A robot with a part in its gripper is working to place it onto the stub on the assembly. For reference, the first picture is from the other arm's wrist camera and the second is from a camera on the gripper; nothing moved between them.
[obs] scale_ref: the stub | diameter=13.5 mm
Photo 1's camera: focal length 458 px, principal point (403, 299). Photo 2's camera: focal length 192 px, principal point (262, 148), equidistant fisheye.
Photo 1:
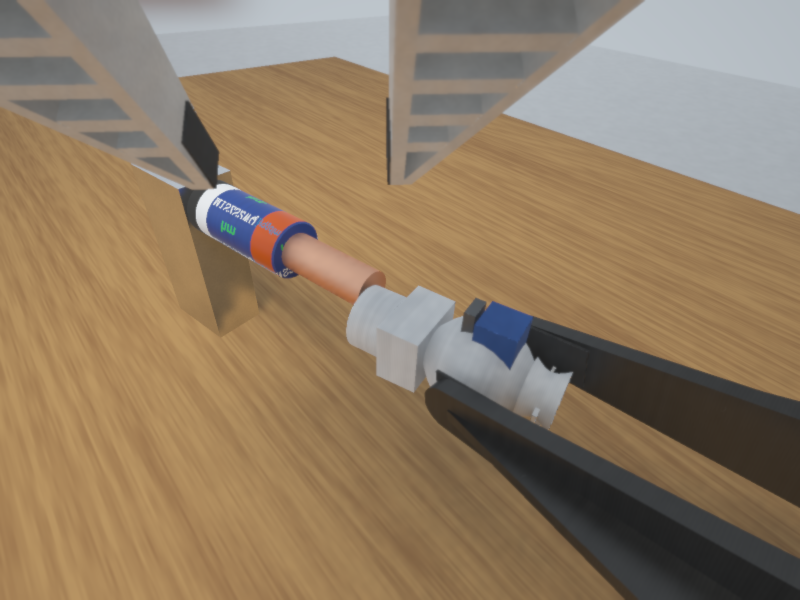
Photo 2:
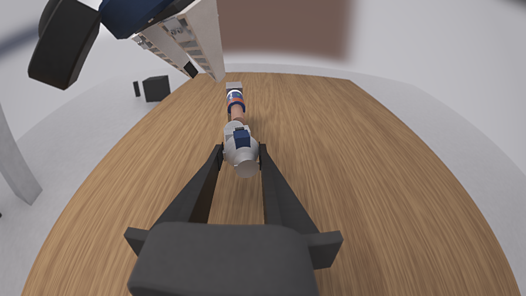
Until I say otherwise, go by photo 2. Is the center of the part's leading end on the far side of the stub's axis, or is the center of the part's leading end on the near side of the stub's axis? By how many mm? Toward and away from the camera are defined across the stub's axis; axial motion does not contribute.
Far side, 5.7 mm

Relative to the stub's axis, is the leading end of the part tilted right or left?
Left

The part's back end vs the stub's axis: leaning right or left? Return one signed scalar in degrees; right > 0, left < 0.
6
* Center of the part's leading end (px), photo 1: (365, 315)
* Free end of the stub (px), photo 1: (372, 291)
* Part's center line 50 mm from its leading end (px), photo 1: (515, 383)
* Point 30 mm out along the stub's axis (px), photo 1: (452, 333)
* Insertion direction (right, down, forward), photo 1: [-0.79, -0.41, 0.45]
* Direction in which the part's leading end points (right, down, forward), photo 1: [-0.85, -0.36, 0.38]
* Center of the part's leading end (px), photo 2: (234, 129)
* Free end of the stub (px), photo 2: (238, 123)
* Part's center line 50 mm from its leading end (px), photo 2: (244, 159)
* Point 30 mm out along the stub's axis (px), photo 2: (241, 139)
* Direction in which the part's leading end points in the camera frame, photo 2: [-0.28, -0.55, 0.79]
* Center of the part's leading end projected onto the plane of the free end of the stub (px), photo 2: (234, 128)
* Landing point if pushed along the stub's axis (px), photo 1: (362, 313)

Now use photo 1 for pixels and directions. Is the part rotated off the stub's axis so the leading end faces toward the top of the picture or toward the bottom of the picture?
Down

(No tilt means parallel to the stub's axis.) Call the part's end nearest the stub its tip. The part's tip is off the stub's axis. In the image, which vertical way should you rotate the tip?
Up
